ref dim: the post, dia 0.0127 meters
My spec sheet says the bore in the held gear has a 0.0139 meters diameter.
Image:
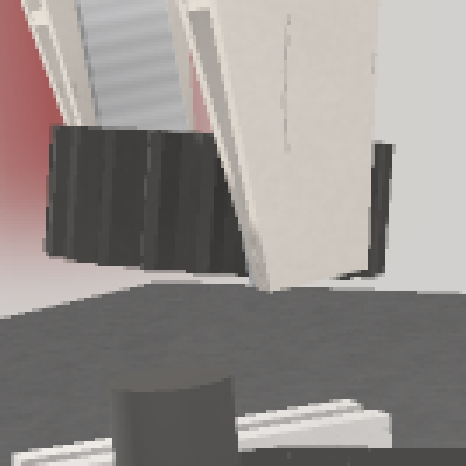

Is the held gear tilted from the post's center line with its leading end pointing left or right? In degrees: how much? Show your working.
Leading end at (212, 262)
10 mm back along its center line: (219, 157)
If it were straight, that would be at (203, 157)
The difference has a component of 16.5 px right
At about 10.66 px/mm, that's 16.5 / 10.66 = 1.5 mm
Its top leans asin(1.5 / 10) = 9° that way, so its leading end points left
Final answer: 9° left
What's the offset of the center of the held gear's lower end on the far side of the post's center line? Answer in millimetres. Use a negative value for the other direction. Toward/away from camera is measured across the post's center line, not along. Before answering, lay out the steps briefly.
Leading end at (212, 262), post at (168, 378)
Gap along the axis ≈ 12.4 mm
Pushed straight on, it lands at (224, 390)
Its miss has a component of 16.7 px to the near side
Scale that way ≈ 1.95 px/mm
Offset = 16.7 / 1.95 = 8.6 mm
Final answer: -8.6
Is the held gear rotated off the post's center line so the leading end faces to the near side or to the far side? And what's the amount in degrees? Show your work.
If it were straight, the held gear would be seen about 83° from end-on
It's seen about 86° from end-on
Its top leans 86 - 83 = 3° to the far side, so its leading end points to the near side
Final answer: 3° to the near side
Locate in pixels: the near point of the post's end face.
(169, 390)
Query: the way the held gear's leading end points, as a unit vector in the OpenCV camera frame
[-0.05, 0.99, 0.10]
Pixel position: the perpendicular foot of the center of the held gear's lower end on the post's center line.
(157, 256)
